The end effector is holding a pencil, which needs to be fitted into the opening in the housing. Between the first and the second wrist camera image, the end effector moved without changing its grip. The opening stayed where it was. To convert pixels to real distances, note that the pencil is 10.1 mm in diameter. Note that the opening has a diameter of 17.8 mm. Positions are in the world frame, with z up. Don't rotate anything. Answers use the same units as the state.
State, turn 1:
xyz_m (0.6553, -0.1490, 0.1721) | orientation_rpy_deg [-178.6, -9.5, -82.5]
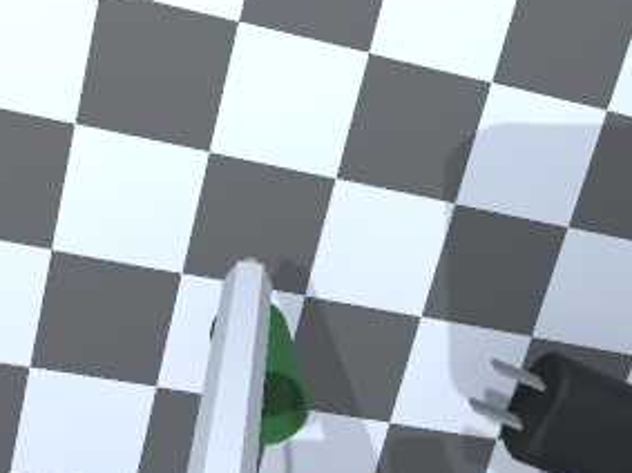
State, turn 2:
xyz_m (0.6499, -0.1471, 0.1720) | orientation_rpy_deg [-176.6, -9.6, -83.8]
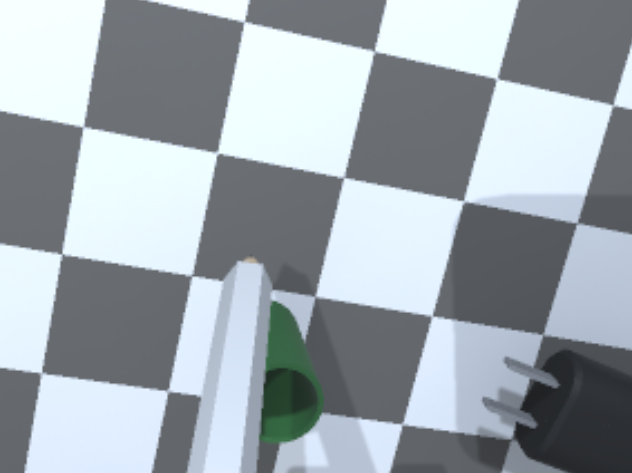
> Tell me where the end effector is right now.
(0.6499, -0.1471, 0.1720)

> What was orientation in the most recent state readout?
[-176.6, -9.6, -83.8]
